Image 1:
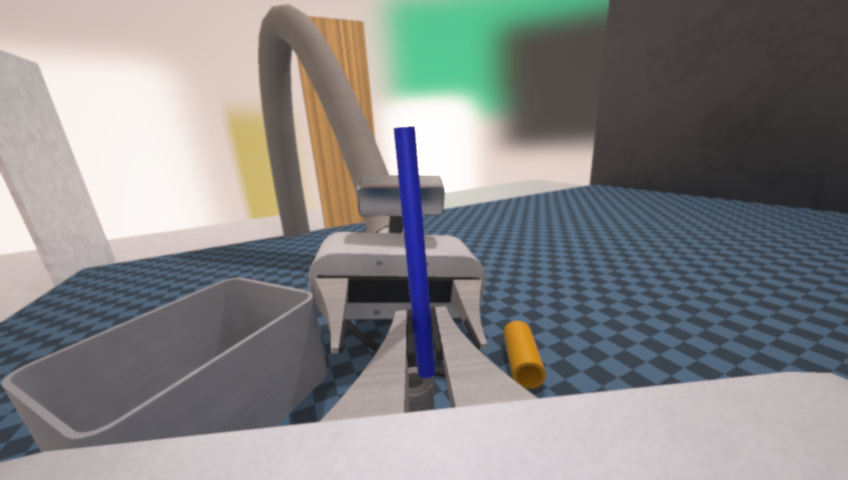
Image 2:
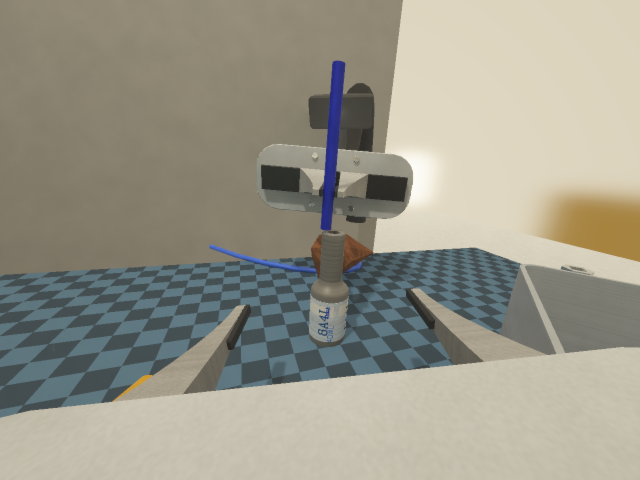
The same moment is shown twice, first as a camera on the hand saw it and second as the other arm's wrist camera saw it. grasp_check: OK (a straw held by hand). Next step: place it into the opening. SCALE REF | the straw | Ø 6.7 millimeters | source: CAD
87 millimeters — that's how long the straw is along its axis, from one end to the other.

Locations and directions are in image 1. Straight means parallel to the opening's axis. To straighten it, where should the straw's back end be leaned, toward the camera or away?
It should be leaned toward the camera.

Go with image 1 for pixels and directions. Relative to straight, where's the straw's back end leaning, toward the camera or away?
It's leaning away from the camera.

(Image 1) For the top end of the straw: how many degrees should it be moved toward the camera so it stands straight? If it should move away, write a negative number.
+2°

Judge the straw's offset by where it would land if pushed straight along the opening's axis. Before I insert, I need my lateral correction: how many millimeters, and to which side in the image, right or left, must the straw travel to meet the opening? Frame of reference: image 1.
5.1 mm, left

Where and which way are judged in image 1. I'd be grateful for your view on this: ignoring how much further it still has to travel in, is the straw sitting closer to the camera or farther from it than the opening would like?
farther

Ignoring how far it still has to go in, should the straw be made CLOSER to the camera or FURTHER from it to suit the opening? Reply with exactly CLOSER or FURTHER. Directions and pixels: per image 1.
CLOSER

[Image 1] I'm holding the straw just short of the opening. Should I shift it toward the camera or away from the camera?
I should shift it toward the camera.
